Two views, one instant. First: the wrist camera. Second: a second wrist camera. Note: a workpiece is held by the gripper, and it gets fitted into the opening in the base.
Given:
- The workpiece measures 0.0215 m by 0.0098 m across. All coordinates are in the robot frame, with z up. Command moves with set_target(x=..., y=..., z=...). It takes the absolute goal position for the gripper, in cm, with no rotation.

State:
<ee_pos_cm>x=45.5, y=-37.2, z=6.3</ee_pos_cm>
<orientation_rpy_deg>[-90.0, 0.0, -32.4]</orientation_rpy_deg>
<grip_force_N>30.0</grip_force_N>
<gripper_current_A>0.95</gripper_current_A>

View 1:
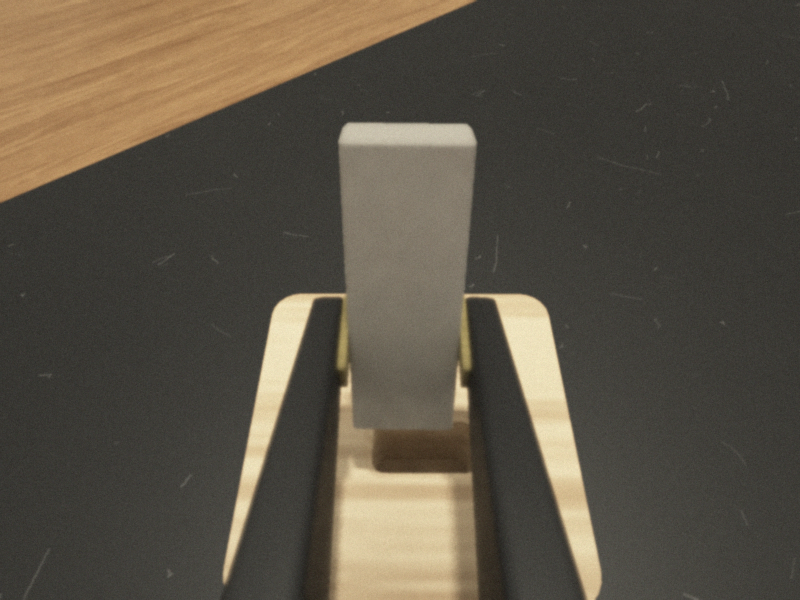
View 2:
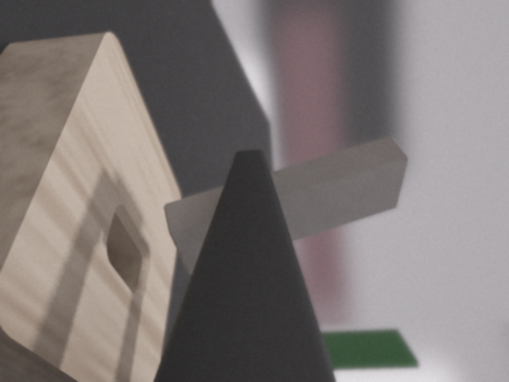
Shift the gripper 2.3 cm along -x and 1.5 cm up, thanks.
set_target(x=43.2, y=-37.2, z=7.8)
